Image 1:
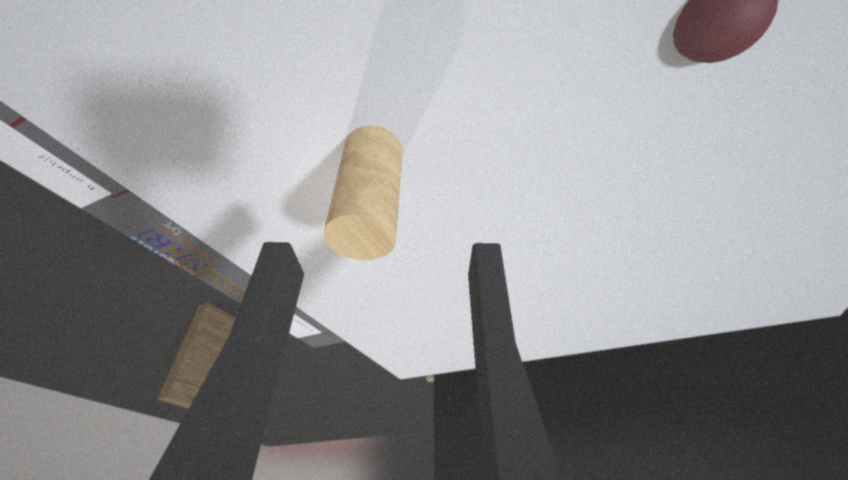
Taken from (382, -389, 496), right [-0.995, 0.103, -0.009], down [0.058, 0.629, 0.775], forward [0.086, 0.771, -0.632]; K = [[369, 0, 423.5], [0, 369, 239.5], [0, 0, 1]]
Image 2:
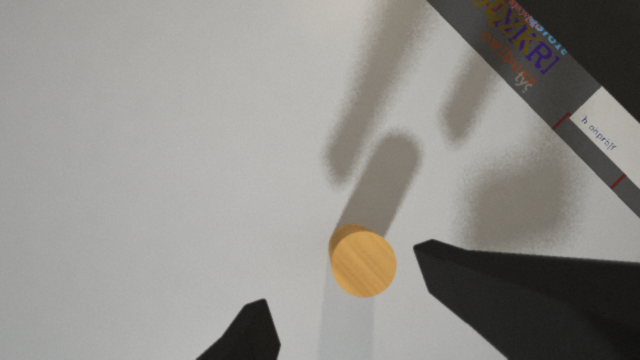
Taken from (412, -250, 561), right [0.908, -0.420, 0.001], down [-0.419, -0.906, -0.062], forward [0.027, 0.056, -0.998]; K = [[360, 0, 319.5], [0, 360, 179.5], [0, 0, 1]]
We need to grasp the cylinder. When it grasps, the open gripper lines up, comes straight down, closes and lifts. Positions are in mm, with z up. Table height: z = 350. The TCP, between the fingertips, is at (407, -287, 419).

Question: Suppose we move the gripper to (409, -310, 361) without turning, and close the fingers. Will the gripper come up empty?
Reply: Yes.
